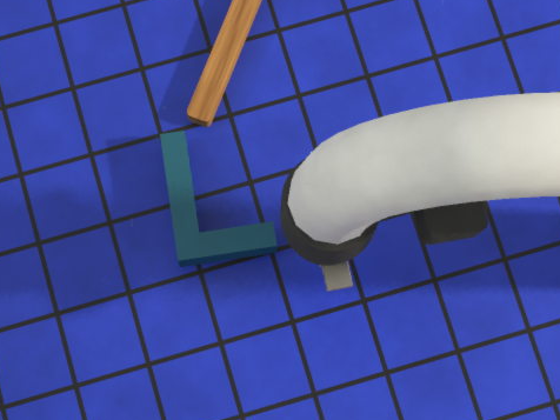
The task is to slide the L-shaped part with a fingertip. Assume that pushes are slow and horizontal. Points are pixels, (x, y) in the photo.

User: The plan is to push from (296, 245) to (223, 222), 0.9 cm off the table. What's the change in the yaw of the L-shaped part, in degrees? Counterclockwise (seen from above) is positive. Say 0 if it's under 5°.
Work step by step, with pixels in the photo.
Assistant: In the photo, it goes mostly left.
The center of mass is at (202, 214).
The push's line passes through the center of mass.
Pushing left, through the center of mass, slides it with almost no turn.
Answer: 0
